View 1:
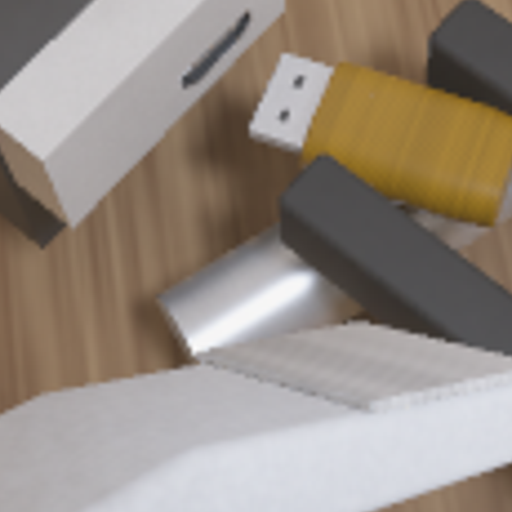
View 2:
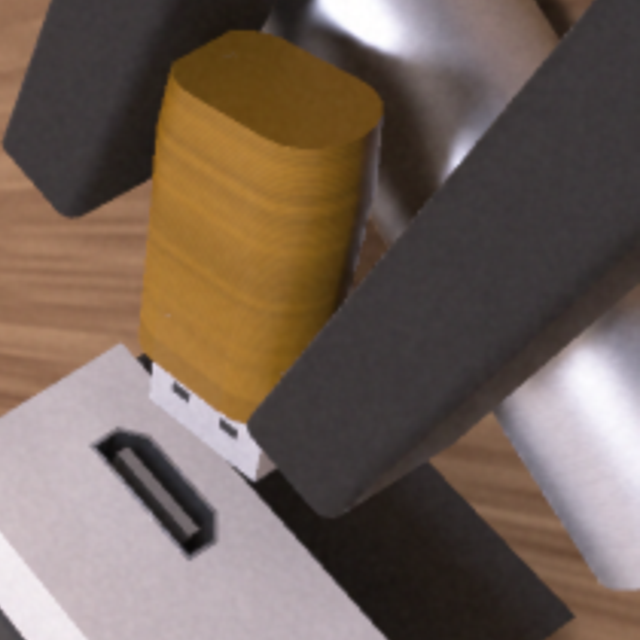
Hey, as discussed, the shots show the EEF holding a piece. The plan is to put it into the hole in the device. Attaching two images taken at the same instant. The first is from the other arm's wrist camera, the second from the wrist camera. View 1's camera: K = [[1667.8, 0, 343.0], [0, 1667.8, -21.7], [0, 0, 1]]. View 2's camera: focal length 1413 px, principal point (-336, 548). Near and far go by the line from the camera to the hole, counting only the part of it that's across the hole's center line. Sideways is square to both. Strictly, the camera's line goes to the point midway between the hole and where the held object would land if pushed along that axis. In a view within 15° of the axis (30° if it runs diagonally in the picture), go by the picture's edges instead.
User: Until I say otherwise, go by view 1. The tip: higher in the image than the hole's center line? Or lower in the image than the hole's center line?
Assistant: lower
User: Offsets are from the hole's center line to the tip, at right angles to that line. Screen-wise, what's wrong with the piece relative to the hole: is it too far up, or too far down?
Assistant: It's too far down on the screen.
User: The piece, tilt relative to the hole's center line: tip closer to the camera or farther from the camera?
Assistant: closer
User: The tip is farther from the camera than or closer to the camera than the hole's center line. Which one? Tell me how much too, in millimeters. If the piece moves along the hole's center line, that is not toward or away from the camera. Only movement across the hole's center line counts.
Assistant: farther, 3.0 mm
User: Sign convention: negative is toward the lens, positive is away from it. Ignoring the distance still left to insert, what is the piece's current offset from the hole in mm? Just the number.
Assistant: 3.0
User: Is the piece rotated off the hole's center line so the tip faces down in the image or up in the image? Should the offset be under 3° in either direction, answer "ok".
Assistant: down
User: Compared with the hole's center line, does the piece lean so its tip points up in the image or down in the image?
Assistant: down
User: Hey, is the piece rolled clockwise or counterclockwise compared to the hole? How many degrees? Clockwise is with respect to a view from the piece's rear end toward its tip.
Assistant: clockwise, 2°
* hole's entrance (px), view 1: (217, 51)
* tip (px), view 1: (266, 97)
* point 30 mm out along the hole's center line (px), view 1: (368, 166)
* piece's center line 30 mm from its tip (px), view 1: (453, 157)
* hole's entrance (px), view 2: (160, 487)
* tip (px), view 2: (218, 429)
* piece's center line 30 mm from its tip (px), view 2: (258, 179)
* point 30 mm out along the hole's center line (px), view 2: (278, 336)
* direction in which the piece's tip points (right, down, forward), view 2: [0.19, 0.60, 0.77]
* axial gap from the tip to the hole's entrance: 9.8 mm
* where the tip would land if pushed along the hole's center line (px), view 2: (183, 472)
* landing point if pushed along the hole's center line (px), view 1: (218, 61)
